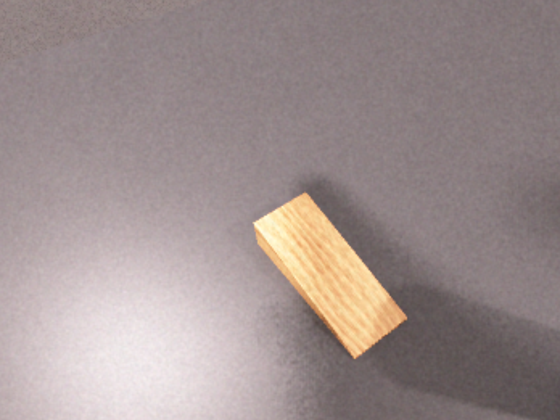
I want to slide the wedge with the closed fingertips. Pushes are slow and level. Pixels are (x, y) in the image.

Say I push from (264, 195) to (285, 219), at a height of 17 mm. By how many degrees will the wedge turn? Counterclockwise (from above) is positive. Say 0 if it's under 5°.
0
